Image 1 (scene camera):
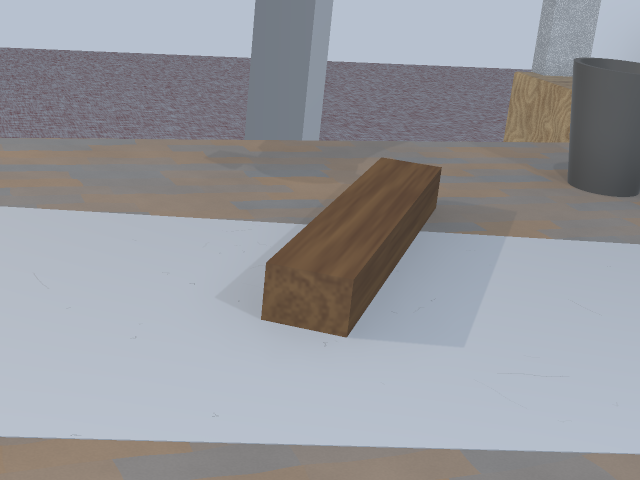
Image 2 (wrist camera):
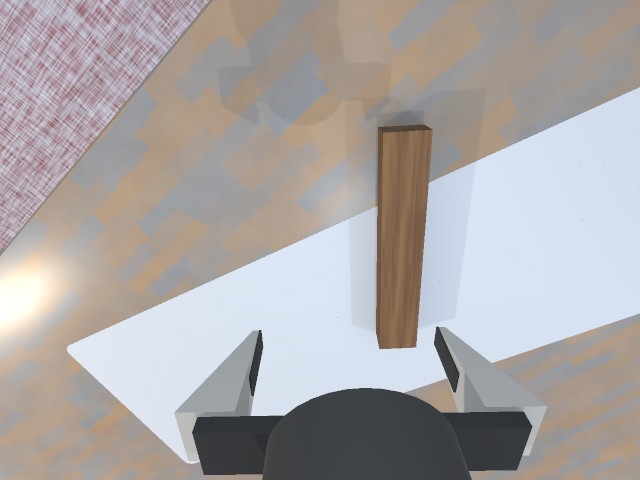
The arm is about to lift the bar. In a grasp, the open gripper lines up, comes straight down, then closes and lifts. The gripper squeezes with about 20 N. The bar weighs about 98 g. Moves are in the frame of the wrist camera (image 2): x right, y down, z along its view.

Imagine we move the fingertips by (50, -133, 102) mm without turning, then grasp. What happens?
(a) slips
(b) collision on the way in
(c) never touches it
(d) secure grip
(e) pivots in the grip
c

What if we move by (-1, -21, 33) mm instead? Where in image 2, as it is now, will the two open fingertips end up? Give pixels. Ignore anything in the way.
(271, 281) and (413, 278)

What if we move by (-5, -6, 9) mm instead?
(255, 318) and (418, 315)

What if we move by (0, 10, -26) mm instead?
(251, 386) and (457, 382)

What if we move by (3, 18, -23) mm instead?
(259, 404) and (461, 401)
